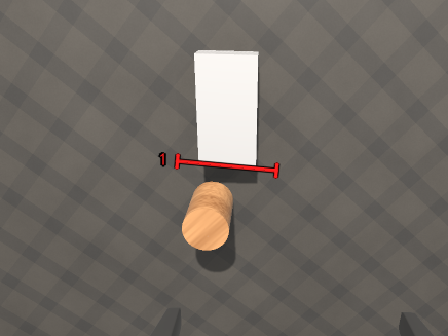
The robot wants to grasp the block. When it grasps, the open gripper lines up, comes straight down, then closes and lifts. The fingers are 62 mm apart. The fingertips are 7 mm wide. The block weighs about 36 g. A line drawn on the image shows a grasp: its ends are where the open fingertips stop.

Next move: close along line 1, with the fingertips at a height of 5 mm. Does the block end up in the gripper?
No
